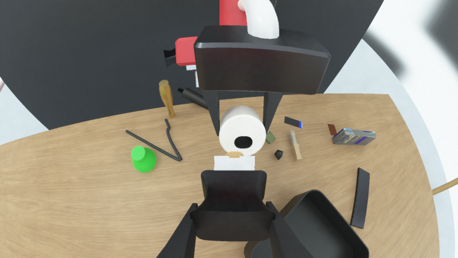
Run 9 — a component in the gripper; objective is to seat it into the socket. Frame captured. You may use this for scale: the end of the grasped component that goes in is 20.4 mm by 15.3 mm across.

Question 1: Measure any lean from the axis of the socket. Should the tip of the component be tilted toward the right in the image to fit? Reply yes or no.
no
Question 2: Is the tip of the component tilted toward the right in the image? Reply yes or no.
yes
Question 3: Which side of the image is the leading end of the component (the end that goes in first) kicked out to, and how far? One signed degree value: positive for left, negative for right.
-3°
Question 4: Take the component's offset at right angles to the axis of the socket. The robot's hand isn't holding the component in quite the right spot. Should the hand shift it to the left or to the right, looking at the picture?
It should shift it to the right.
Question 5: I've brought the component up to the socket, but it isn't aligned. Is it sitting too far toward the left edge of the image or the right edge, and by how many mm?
The left edge, 11 mm
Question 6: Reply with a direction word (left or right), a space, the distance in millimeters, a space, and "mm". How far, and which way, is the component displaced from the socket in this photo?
left 11 mm
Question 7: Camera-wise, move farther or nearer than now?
Nearer
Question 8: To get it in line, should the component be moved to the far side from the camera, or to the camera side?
To the camera side, 6 mm.
